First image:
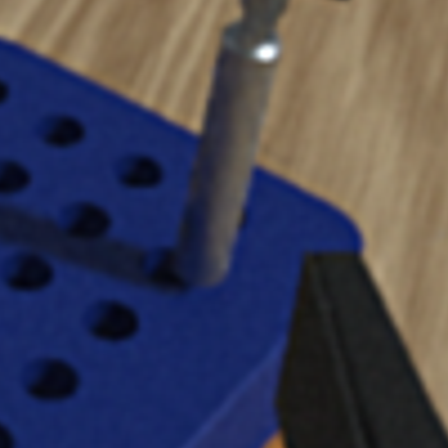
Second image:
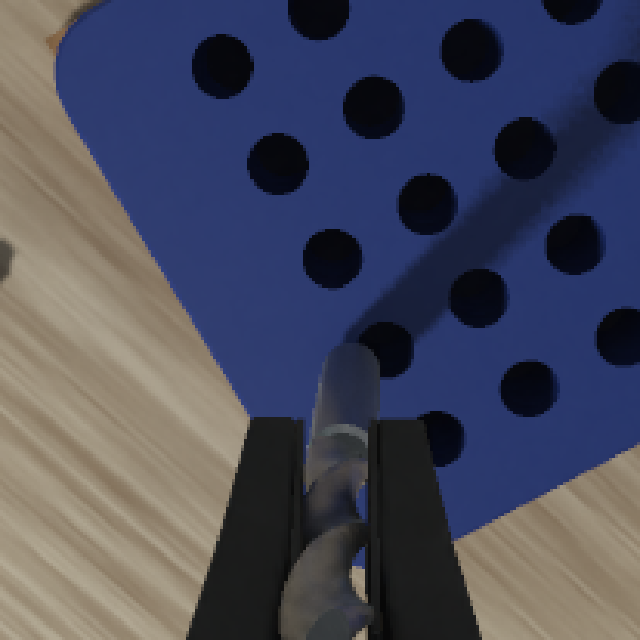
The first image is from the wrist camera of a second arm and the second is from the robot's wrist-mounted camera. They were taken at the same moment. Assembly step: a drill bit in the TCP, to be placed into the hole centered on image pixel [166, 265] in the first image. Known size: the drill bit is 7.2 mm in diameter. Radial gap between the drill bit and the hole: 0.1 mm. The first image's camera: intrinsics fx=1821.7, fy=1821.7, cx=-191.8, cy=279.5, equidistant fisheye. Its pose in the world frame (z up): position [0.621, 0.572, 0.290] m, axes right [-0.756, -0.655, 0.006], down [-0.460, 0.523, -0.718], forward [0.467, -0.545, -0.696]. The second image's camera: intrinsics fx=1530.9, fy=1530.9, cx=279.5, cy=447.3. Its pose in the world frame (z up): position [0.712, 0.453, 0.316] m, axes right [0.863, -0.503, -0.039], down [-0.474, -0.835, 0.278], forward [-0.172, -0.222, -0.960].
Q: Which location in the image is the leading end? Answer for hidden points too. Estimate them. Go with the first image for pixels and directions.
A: (197, 270)

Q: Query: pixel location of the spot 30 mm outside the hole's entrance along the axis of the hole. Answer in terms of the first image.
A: (201, 83)

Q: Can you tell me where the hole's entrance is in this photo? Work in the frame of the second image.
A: (385, 350)

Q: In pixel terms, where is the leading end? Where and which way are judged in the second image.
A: (351, 370)

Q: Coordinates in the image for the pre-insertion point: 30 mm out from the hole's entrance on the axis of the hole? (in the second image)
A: (392, 412)

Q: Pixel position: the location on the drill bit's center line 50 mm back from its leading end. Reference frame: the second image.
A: (338, 497)

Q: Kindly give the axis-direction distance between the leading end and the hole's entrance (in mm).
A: 2.4 mm

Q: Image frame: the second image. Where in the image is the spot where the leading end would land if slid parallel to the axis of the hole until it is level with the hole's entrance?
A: (351, 365)

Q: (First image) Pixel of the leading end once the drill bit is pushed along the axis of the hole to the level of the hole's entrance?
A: (195, 283)

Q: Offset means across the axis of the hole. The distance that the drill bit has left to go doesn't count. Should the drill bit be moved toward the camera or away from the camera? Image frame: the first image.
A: away from the camera

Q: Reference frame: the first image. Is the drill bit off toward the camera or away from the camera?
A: toward the camera

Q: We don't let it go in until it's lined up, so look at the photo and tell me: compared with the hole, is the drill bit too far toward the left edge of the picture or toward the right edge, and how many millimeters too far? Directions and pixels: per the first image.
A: Toward the right edge, 4.1 mm

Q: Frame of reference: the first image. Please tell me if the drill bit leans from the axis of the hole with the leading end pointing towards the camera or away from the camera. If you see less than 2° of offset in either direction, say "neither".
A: neither
